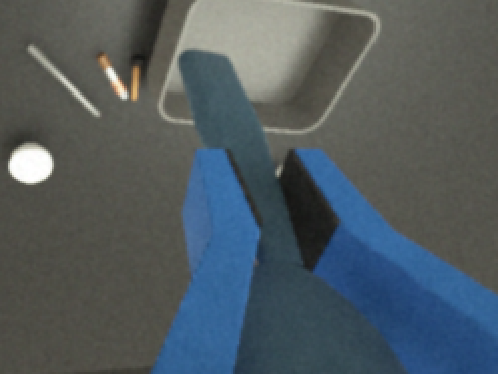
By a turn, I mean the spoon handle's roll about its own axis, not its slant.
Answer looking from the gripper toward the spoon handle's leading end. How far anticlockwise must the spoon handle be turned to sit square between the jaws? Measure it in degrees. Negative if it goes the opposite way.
10

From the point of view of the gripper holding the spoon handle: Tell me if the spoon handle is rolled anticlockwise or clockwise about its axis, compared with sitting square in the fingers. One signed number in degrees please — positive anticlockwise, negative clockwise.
-10

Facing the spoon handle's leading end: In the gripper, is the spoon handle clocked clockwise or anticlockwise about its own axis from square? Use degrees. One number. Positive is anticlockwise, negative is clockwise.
10

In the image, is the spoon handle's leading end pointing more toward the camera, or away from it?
away
